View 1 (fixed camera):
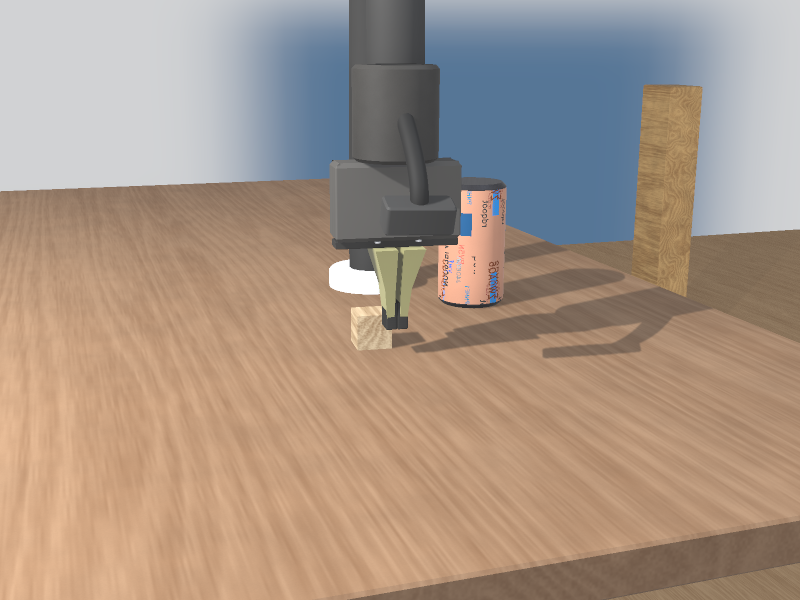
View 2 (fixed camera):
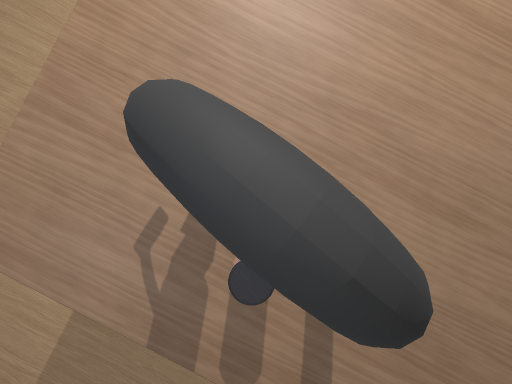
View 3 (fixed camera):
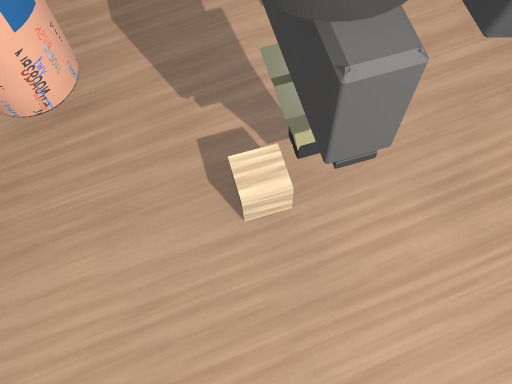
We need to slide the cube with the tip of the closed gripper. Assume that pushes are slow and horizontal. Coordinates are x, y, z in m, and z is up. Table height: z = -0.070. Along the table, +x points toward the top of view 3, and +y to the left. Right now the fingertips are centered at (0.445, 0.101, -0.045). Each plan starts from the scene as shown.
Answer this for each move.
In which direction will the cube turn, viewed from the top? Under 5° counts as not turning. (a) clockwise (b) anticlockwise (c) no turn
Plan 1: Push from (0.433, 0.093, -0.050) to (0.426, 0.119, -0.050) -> c
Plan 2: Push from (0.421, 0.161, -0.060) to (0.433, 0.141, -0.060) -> a
